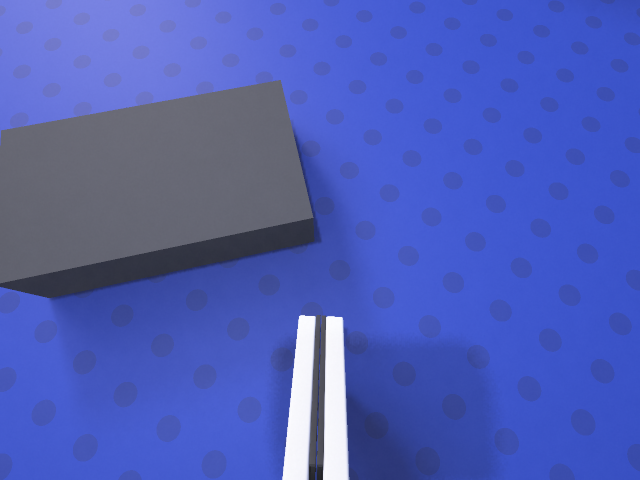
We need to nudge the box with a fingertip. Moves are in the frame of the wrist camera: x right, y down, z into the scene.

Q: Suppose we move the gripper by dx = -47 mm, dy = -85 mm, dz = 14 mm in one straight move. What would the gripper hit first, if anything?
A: The box

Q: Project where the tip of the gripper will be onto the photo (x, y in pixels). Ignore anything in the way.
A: (174, 65)
